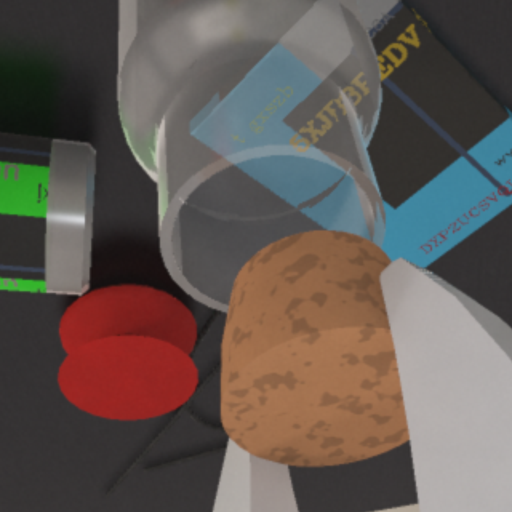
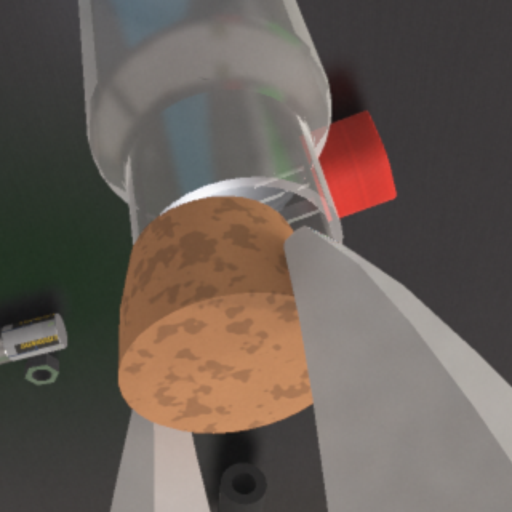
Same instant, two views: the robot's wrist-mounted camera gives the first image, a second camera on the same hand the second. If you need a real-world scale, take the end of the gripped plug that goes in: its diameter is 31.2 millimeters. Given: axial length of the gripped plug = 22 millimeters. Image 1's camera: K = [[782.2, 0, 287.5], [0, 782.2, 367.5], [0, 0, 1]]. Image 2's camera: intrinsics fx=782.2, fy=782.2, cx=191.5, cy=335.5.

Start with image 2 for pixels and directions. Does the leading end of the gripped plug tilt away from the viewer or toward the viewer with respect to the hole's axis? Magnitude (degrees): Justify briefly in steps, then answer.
If it were straight, the gripped plug would be seen about 47° from end-on
It's seen about 47° from end-on
Its rear end leans 47 - 47 = 0°
=> 0°
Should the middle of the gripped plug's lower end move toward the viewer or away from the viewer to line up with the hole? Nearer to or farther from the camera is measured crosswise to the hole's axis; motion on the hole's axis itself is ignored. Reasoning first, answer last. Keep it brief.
Image 2: leading end at (212, 259), hole at (239, 258)
Image 1: leading end at (314, 293), hole at (274, 240)
Let g be the gap along the axis, d the offset away from image 2's camera, and s the offset to the right in image 2
s ≈ -4.4 mm
In image 2 it looks -0.9 mm out along the axis: 0.73 g + 0.68 d + 0.02 s = -0.9
In image 1 it looks 9.3 mm out along the axis: 0.68 g - 0.73 d + 0.05 s = 9.3
Solving: g = 5.9 mm, d = -7.5 mm
=> Away
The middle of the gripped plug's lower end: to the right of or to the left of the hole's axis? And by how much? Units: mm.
Left, 4.4 mm
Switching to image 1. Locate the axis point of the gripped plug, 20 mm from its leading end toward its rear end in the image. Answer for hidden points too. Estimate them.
(334, 392)
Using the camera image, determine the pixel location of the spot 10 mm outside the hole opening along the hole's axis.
(281, 285)
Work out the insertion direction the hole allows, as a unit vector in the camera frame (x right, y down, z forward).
[-0.12, -0.78, 0.62]
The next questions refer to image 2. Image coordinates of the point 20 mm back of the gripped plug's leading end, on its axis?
(232, 359)
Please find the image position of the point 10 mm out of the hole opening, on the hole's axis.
(249, 302)
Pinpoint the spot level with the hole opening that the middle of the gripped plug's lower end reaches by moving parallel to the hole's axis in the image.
(207, 233)
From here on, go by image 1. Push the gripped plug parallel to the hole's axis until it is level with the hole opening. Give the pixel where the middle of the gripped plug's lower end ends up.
(308, 267)
